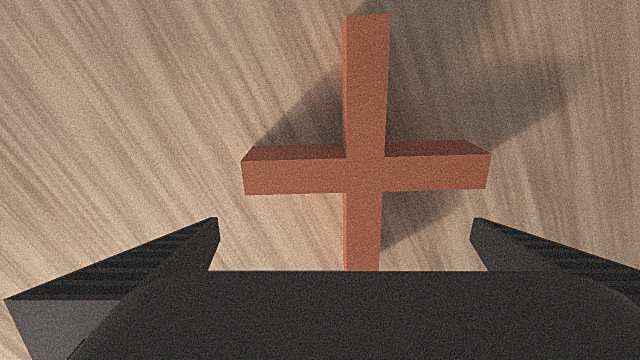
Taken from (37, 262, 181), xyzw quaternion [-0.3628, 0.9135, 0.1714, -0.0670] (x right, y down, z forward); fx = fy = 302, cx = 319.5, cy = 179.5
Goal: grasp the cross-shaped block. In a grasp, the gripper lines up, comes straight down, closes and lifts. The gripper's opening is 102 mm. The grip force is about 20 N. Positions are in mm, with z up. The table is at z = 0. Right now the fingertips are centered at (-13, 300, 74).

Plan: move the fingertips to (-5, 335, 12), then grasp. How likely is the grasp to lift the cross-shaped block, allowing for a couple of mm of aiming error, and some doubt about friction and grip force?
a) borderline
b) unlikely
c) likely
b
